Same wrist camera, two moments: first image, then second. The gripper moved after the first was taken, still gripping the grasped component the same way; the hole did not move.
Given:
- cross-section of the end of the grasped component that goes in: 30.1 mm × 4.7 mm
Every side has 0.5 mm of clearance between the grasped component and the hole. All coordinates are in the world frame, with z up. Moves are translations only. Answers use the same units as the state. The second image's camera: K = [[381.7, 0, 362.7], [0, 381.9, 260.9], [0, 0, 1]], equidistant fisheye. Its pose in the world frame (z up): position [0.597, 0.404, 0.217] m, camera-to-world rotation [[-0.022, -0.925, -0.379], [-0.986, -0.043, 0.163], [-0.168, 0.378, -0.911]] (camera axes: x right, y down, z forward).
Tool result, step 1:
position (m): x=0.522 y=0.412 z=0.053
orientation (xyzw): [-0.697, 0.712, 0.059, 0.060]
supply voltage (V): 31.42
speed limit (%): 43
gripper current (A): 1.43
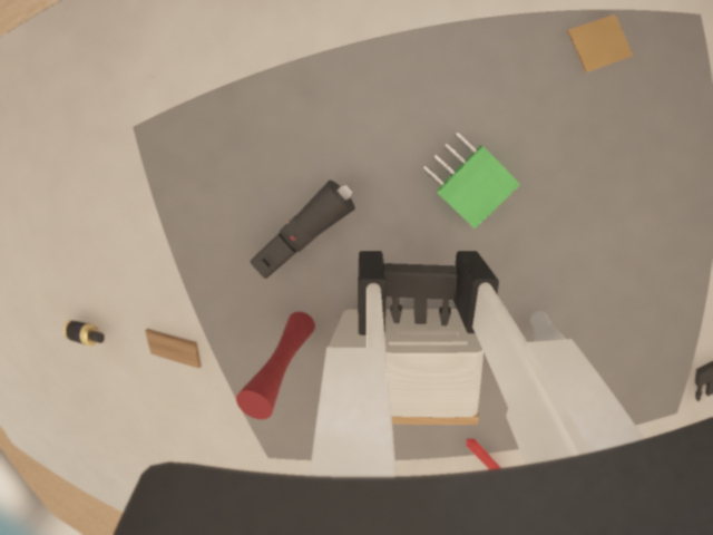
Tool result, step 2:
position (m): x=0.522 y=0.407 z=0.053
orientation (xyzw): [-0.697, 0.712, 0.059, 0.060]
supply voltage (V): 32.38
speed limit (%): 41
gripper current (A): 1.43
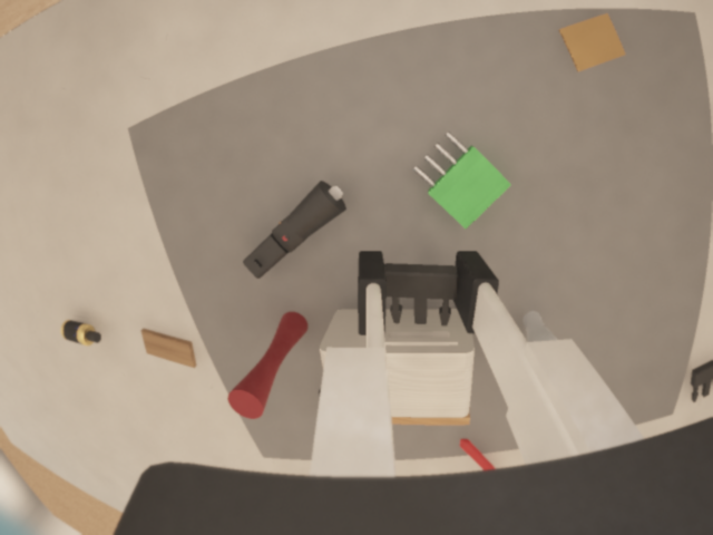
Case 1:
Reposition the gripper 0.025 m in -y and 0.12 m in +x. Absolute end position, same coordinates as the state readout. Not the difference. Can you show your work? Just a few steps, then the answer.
Now at x=0.522 y=0.407 z=0.053
Move by x=0.120 y=-0.025 z=0.000
x: 0.522 + 0.120 = 0.642
y: 0.407 - 0.025 = 0.382
z: 0.053 + 0.000 = 0.053
Answer: x=0.642 y=0.382 z=0.053

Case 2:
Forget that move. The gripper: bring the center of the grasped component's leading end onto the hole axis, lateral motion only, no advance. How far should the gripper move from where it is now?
x=0.000 y=0.001 z=0.002

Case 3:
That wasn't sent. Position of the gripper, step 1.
x=0.522 y=0.412 z=0.053
